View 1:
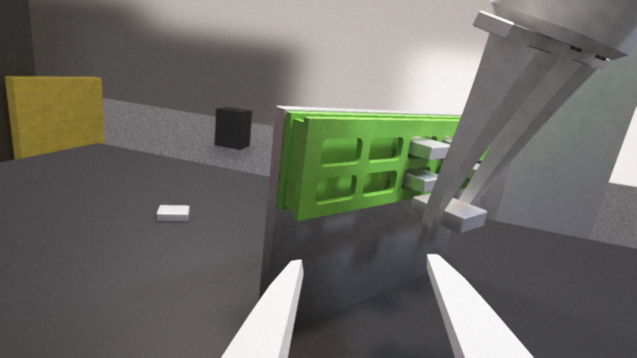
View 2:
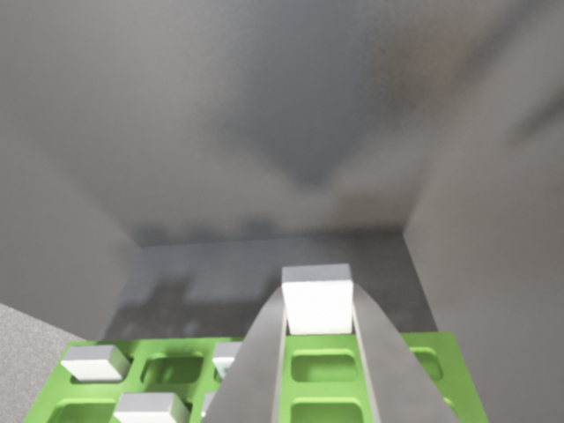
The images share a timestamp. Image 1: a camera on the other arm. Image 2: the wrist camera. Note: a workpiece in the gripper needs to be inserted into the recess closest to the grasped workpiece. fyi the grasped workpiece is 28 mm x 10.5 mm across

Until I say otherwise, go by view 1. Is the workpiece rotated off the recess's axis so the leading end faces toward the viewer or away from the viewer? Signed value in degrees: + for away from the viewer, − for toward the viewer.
0.0
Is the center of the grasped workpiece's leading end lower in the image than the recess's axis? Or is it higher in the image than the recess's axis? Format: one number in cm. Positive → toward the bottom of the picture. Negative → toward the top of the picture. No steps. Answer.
0.00
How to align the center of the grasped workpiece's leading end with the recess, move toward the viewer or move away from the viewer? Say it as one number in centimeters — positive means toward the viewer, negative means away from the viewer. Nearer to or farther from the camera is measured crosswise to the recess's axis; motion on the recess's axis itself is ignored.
0.00
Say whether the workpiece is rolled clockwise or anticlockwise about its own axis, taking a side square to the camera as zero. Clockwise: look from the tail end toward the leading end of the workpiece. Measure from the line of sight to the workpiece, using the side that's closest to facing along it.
anticlockwise
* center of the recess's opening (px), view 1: (380, 183)
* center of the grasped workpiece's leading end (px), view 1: (423, 201)
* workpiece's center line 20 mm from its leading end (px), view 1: (450, 212)
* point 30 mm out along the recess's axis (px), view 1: (412, 196)
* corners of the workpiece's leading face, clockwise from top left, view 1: (413, 197), (436, 192), (434, 204), (410, 210)
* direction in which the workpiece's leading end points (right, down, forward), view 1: [-0.61, -0.30, 0.73]
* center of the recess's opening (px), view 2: (323, 365)
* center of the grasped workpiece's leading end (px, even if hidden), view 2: (320, 324)
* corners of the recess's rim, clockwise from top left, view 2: (291, 350), (354, 349), (358, 381), (290, 382)
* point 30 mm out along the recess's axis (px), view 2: (321, 335)
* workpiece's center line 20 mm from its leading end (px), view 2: (318, 298)
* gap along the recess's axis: 3.95 cm
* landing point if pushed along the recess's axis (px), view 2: (323, 365)
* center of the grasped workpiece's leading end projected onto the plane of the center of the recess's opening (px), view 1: (380, 183)
